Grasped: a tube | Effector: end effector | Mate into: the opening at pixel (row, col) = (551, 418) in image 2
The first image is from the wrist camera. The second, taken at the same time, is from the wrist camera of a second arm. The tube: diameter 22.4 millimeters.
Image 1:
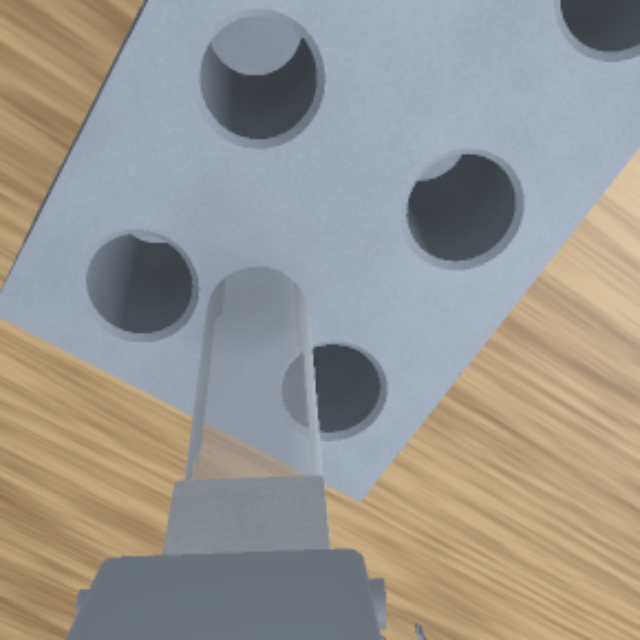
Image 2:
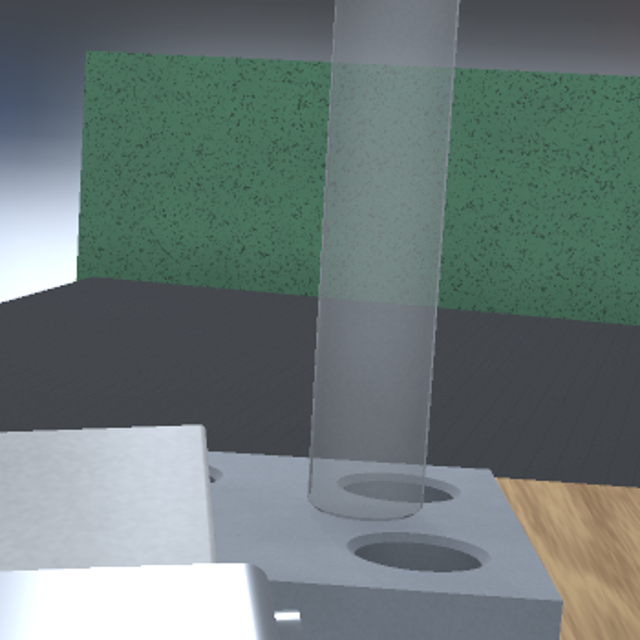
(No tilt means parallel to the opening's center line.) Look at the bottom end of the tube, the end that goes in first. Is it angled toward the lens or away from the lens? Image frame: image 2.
away
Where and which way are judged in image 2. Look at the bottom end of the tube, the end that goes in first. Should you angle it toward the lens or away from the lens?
toward
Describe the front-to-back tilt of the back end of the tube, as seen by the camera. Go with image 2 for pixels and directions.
Leaning toward the camera
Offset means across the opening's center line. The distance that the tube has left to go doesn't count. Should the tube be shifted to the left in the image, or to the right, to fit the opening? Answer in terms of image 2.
It should be shifted to the right.
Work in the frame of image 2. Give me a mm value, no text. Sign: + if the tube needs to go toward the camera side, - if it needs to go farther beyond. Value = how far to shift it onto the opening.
24.0
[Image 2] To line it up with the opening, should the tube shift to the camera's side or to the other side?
the camera's side
